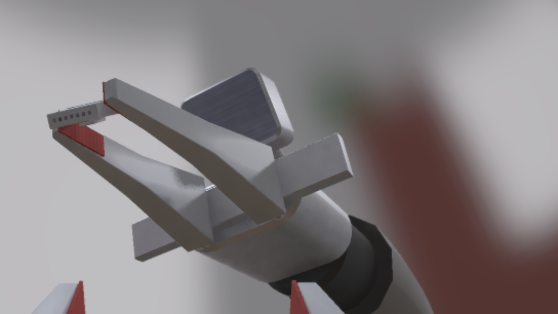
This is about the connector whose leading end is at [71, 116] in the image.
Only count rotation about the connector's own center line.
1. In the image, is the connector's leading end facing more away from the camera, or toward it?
Toward
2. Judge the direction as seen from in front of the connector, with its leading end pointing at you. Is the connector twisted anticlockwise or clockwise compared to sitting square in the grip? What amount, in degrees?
Clockwise, 16.2 degrees
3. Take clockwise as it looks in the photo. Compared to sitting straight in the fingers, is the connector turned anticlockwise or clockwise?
Clockwise
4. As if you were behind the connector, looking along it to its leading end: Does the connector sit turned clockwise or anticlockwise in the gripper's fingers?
Anticlockwise
